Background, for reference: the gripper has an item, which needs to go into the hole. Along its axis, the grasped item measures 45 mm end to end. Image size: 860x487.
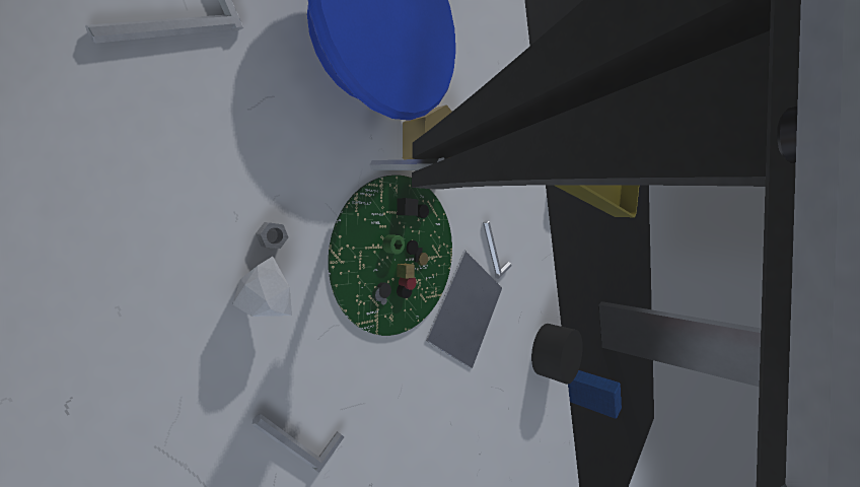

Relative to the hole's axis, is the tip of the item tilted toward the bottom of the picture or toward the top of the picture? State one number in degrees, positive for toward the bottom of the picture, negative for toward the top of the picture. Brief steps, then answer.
Tip at [373, 165]
30 mm back along its center line: [421, 165]
If it were straight, that would be at [421, 159]
The difference has a component of 5.7 px toward the bottom of the picture
At about 2.64 px/mm, that's 5.7 / 2.64 = 2.2 mm
Its back end leans asin(2.2 / 30) = 4° that way, so its tip points toward the top of the picture
=> -4

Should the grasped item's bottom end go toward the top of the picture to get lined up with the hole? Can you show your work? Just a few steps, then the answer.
Tip at [373, 165], hole at [398, 244]
Gap along the axis ≈ 6.4 mm
Pushed straight in, it lands at [364, 166]
Its miss has a component of 78.0 px toward the top of the picture
Scale that way ≈ 2.1 px/mm
Offset = 78.0 / 2.1 = 37.1 mm
=> No

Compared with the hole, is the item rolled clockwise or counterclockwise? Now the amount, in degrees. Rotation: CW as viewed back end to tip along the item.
Hard to tell from this view: somewhere between 21° clockwise and 13° counterclockwise. I'd look again from closer, or from another side.

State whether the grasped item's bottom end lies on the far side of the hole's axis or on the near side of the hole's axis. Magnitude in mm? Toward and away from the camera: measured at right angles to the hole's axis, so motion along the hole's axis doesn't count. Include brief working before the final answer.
Tip at [373, 165], hole at [398, 244]
Gap along the axis ≈ 6.4 mm
Pushed straight in, it lands at [364, 166]
Its miss has a component of 32.4 px to the near side
Scale that way ≈ 1.64 px/mm
Offset = 32.4 / 1.64 = 19.8 mm
=> 19.8 mm to the near side
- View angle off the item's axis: 38°
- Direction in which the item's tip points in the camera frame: [-0.72, -0.14, 0.68]
